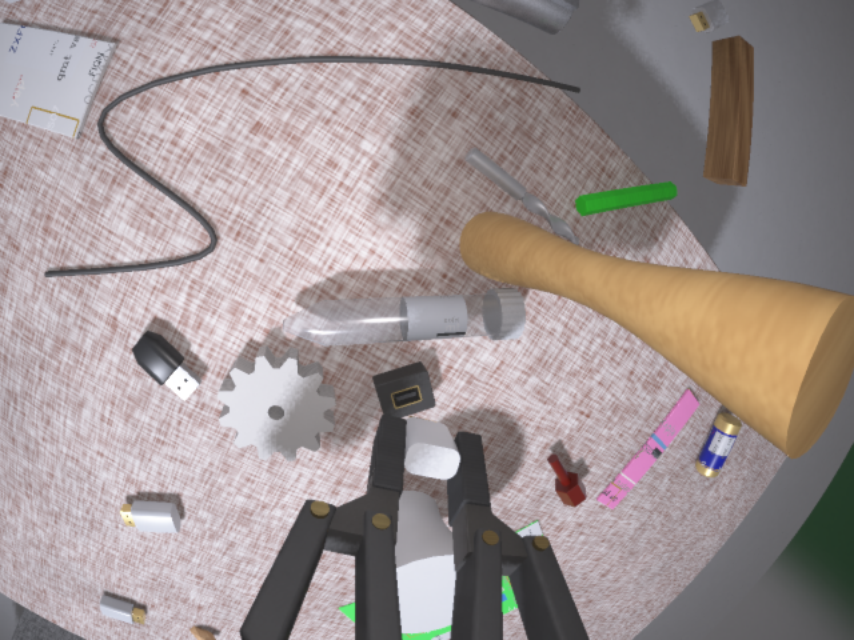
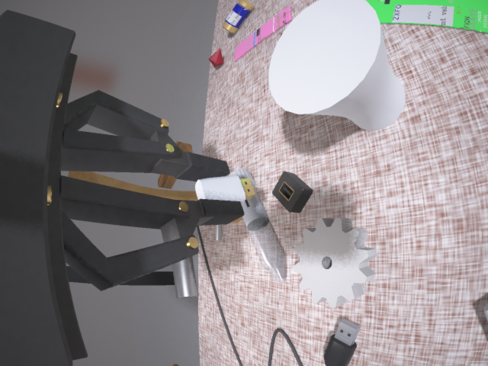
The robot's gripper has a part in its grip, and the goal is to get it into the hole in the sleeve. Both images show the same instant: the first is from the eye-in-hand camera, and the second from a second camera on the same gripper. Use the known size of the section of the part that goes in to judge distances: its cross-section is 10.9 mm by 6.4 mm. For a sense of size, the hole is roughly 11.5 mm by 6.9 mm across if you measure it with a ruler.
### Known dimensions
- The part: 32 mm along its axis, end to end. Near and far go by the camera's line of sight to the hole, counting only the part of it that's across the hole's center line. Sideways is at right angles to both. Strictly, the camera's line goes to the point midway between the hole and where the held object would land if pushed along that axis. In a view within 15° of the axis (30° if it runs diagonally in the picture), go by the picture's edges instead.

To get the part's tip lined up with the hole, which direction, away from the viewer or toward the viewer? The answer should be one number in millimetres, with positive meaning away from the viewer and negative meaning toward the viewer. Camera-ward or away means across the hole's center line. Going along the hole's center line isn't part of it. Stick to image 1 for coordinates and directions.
2.7

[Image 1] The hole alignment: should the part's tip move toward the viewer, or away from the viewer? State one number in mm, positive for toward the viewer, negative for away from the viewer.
-2.7

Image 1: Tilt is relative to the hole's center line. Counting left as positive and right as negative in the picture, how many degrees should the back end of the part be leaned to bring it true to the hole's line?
-3°

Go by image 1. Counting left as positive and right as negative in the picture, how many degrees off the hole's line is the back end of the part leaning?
3°

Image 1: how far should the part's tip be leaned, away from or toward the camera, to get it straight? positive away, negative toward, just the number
-14°

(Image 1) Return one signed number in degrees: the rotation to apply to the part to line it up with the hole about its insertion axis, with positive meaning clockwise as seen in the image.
-30

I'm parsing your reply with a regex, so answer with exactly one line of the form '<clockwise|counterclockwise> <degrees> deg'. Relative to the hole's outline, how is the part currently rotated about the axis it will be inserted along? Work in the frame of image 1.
clockwise 30 deg
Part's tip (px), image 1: [421, 426]
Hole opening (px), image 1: [406, 397]
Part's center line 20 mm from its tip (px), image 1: [427, 446]
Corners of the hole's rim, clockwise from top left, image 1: [392, 394], [417, 386], [420, 399], [395, 407]
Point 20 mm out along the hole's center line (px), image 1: [417, 420]
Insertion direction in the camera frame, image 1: [-0.25, -0.29, 0.92]
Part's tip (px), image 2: [250, 188]
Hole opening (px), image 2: [286, 190]
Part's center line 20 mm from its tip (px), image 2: [220, 192]
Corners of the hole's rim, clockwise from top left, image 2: [284, 182], [293, 191], [288, 200], [279, 190]
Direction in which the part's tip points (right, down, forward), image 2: [0.85, -0.10, 0.52]
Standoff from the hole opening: 29.0 mm
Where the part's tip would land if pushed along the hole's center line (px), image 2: [284, 194]
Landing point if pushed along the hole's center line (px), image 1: [405, 391]
